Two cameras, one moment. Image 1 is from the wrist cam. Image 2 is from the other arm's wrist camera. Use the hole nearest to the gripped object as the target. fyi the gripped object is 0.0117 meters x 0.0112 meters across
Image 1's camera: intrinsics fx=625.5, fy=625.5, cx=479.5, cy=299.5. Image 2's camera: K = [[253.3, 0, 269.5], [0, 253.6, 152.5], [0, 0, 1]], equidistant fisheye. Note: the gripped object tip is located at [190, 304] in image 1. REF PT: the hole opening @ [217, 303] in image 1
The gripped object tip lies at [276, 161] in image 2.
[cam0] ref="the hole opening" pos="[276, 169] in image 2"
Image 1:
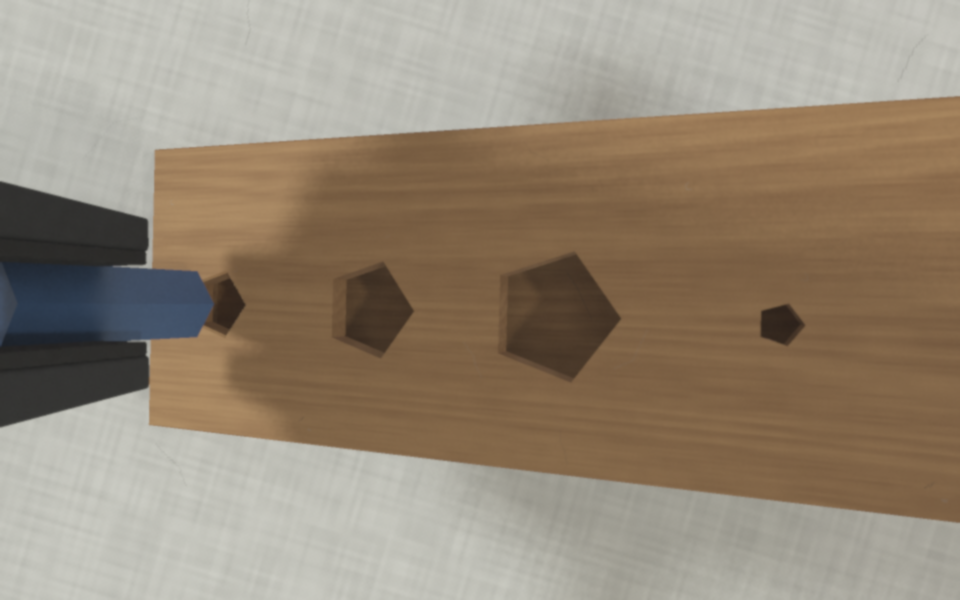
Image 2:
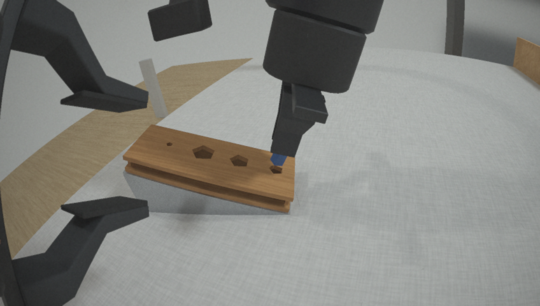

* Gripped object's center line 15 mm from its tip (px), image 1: [106, 303]
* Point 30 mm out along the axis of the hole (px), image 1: [68, 305]
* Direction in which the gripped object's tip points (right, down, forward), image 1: [0.46, 0.01, 0.89]
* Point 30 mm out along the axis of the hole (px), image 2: [284, 140]
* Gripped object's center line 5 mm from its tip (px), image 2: [279, 157]
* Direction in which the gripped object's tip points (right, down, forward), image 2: [-0.35, 0.75, 0.56]
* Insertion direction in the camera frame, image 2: [-0.21, 0.79, 0.57]
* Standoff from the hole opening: 0.0081 m
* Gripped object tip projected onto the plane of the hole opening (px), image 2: [274, 169]
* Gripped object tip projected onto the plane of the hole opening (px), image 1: [222, 304]
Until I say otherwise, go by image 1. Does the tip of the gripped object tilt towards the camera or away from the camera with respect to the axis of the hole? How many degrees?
8 degrees towards
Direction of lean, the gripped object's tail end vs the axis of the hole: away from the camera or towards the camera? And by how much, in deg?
8 degrees away
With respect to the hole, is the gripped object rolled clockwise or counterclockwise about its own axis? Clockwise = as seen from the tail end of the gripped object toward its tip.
Counterclockwise
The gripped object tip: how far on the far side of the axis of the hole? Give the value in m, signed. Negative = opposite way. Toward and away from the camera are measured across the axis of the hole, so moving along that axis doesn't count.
-0.0013
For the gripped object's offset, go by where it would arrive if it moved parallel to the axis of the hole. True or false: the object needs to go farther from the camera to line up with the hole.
True
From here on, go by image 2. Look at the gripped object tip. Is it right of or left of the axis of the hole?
Left
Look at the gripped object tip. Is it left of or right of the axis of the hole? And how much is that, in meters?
0.0013 m left
